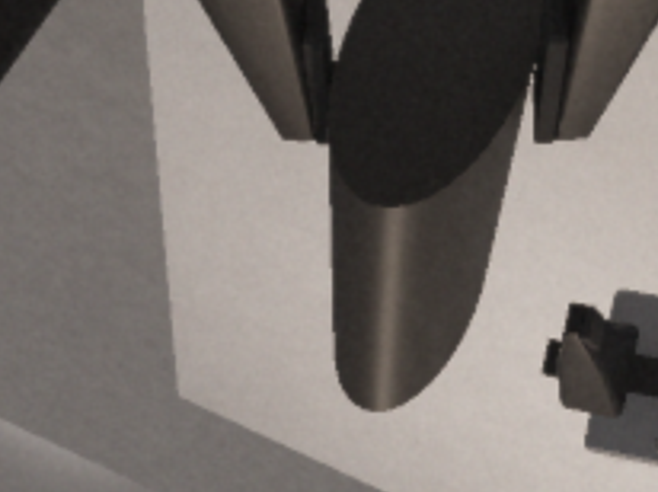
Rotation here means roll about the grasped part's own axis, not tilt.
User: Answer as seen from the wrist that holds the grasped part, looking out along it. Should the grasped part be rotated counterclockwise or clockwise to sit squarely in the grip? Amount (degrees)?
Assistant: counterclockwise, 19°

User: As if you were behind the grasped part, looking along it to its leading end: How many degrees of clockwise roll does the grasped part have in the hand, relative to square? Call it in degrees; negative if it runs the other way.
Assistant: 19

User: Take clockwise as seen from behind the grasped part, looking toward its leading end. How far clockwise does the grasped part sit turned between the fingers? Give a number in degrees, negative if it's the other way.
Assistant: 19
